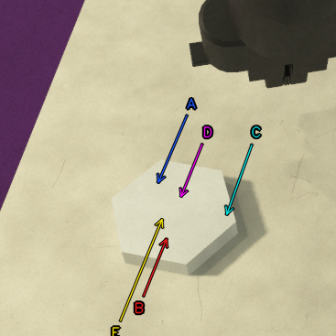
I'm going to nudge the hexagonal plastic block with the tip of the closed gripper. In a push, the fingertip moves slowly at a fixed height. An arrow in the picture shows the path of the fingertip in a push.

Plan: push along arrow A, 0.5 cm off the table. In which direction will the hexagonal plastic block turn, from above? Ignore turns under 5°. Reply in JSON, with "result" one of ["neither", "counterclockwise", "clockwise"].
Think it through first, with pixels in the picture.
The push goes from (186, 115) to (158, 182).
In the picture, it goes mostly down.
The center of mass is at (174, 215).
The push's line passes left of the center of mass.
Pushing down, left of the center of mass, turns it counterclockwise.
Answer: {"result": "counterclockwise"}
